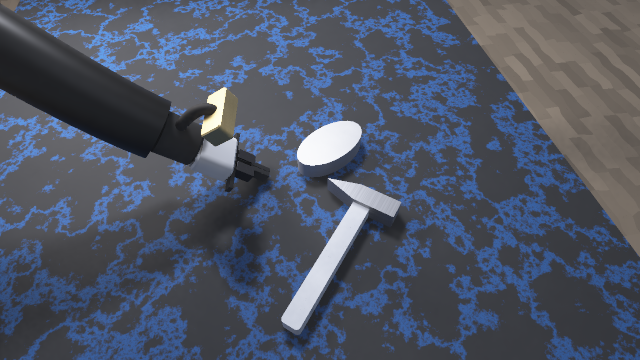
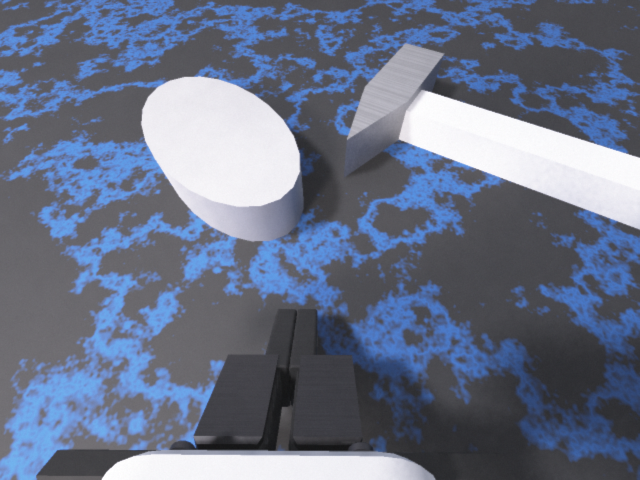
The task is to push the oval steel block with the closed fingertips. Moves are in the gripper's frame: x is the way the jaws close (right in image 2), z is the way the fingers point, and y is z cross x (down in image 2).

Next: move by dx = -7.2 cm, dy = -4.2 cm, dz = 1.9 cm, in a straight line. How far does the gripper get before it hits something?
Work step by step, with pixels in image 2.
Path of the gripper's tip: [297, 326] to [117, 209]
Height above the table: 0.9 cm to 3.0 cm
Nothing is in the way.
Answer: All the way

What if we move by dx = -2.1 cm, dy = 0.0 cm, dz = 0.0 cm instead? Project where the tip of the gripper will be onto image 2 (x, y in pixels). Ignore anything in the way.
[242, 326]
